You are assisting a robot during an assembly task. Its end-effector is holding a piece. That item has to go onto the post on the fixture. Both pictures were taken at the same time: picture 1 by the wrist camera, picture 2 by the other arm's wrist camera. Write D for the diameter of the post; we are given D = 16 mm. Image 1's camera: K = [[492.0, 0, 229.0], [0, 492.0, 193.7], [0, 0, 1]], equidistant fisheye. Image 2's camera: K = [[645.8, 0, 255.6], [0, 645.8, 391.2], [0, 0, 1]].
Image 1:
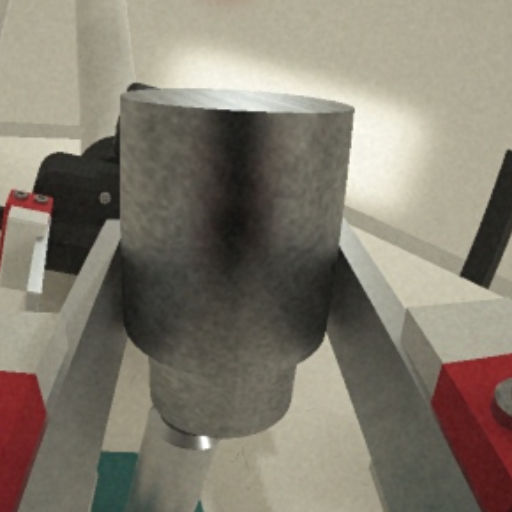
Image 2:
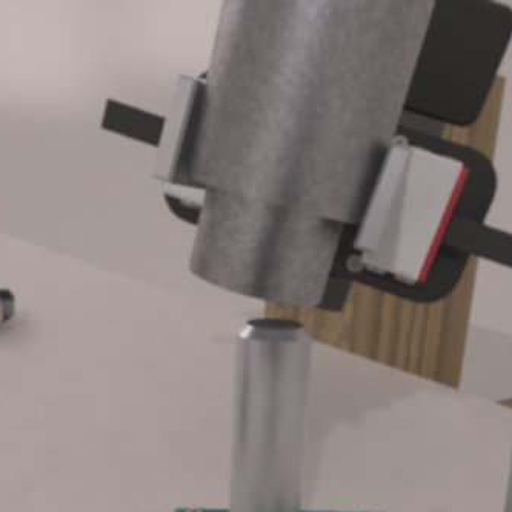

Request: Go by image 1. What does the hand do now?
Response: Tilt the piece's top 12 deg to the right and 3 deg away from the viewer, pivoting on its leading end. Shift the piece 4.6 mm to the left and 1.0 mm toward the viewer. Then guide it straight on.
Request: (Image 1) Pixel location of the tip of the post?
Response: [188, 415]
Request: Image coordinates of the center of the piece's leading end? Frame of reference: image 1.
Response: [220, 391]
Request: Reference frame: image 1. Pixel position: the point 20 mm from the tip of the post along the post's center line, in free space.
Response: [212, 336]
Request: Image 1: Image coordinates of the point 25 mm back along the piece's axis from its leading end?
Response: [227, 278]
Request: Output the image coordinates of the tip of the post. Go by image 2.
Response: [275, 323]
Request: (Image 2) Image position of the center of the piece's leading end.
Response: [254, 284]
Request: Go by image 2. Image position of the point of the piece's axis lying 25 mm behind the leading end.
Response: [287, 158]
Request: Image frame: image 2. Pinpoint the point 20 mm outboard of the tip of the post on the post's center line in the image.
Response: [281, 224]
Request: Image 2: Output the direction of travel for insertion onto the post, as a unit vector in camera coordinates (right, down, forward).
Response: [-0.05, 0.95, 0.30]
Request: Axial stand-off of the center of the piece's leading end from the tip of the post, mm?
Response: 7.8 mm
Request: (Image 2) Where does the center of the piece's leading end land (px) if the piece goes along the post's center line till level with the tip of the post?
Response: [252, 321]
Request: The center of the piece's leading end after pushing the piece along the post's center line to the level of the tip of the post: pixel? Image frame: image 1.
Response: [211, 419]
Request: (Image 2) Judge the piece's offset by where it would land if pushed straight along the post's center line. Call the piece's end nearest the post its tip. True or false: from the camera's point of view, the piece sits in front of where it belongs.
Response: False
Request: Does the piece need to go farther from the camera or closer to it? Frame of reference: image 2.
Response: Closer to the camera, by 0.8 mm.
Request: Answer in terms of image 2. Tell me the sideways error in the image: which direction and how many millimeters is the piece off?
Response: Left, 4.6 mm
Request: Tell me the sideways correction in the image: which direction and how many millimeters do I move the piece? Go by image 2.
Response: Right, 4.6 mm
